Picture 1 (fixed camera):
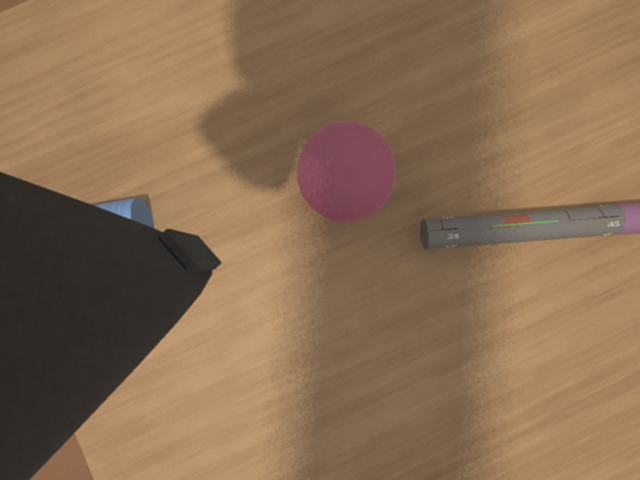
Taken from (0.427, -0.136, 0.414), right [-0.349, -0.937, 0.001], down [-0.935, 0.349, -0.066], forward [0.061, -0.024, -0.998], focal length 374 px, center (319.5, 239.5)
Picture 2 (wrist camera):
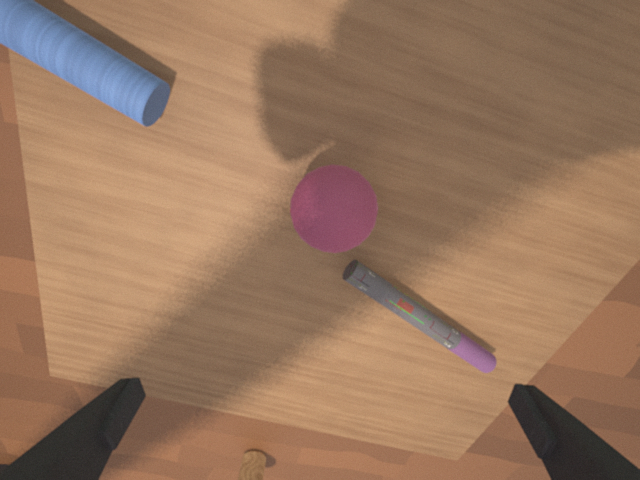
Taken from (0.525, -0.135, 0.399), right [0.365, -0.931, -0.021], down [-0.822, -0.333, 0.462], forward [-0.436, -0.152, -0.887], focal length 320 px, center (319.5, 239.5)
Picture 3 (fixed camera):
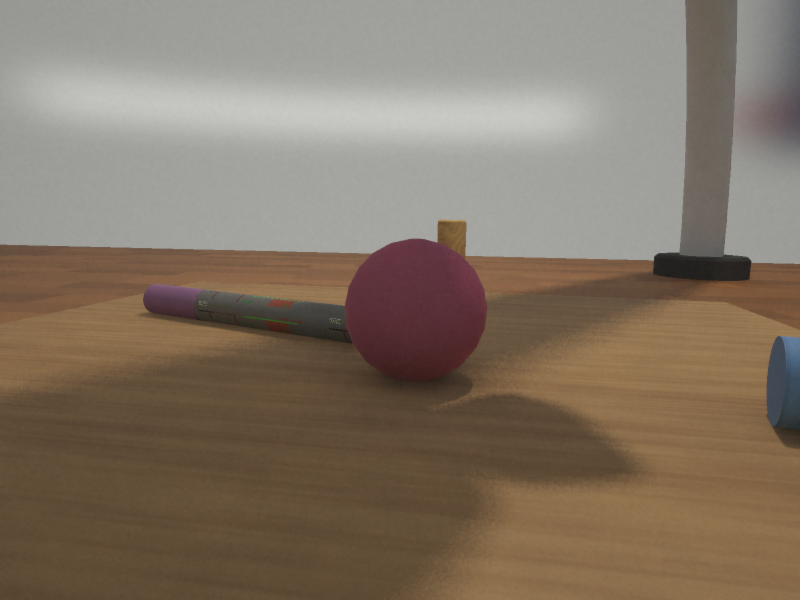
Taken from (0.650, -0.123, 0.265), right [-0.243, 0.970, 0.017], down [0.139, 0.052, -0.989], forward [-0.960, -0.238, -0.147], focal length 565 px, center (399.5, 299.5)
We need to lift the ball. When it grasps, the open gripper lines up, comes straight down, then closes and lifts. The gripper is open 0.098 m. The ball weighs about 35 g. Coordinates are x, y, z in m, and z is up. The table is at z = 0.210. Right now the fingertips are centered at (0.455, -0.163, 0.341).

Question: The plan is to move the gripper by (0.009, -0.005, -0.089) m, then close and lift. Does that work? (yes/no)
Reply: no

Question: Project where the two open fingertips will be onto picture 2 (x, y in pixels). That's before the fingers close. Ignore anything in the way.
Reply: (245, 225) and (440, 226)

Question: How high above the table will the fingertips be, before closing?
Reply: 0.043 m
